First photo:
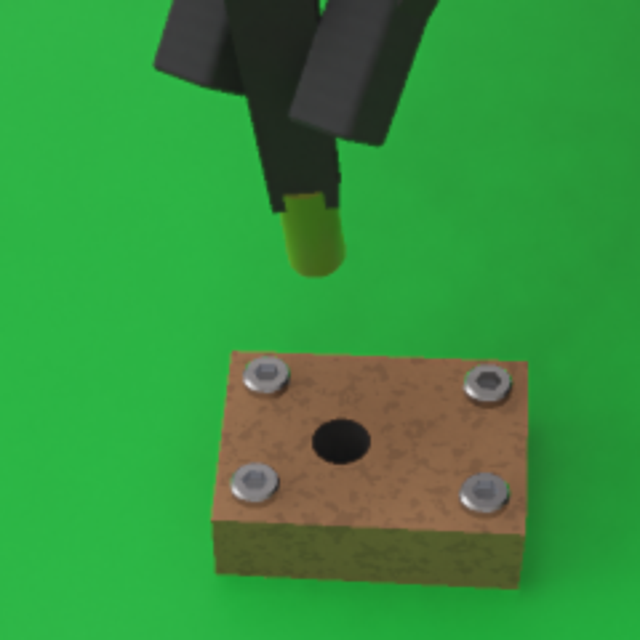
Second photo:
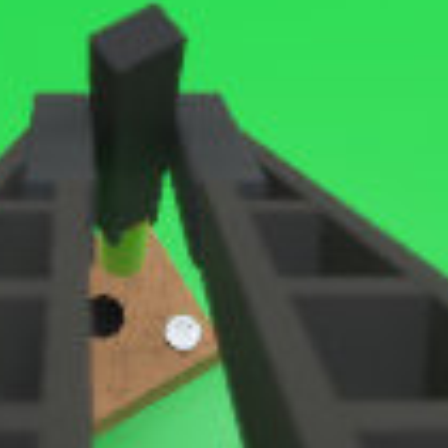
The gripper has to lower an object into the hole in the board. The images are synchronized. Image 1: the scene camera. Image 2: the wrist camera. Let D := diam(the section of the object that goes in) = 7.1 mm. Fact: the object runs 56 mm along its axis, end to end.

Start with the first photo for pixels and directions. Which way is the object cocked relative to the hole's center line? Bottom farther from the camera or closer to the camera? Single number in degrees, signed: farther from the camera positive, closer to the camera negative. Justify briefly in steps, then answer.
If it were straight, the object would be seen about 44° from end-on
It's seen about 40° from end-on
Its back end leans 44 - 40 = 4° closer to the camera, so its bottom points farther from the camera
Answer: 4
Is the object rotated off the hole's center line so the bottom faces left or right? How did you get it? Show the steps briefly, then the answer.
Bottom at (317, 256)
30 mm back along its center line: (287, 83)
If it were straight, that would be at (316, 67)
The difference has a component of 28.5 px left
At about 9.0 px/mm, that's 28.5 / 9.0 = 3.2 mm
Its back end leans asin(3.2 / 30) = 6° that way, so its bottom points right
Answer: Right
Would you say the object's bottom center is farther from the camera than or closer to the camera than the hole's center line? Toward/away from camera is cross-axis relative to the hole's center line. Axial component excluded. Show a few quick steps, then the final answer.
The first photo: bottom at (317, 256), hole at (341, 441)
The second photo: bottom at (122, 257), hole at (102, 316)
Let g be the gap along the axis, d the offset away from the first photo's camera, and s the offset to the right in the first photo
s ≈ -3.1 mm
In the first photo it looks 22.9 mm out along the axis: 0.63 g + 0.78 d + 0.01 s = 22.9
In the second photo it looks 8.6 mm out along the axis: 0.29 g - 0.85 d - 0.44 s = 8.6
Solving: g = 33.0 mm, d = 2.7 mm
Answer: Farther
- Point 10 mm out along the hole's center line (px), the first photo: (341, 394)
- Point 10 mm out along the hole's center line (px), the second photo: (100, 299)
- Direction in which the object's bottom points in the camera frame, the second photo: [-0.01, 0.62, 0.79]
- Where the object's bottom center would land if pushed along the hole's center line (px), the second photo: (124, 319)
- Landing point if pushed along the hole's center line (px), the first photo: (318, 426)
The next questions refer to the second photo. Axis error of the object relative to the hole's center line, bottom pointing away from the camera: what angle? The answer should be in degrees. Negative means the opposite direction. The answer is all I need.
-7
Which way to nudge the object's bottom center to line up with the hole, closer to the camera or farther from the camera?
Farther
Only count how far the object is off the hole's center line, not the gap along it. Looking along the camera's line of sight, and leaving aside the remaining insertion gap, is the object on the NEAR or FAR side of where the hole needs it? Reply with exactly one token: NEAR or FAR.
NEAR
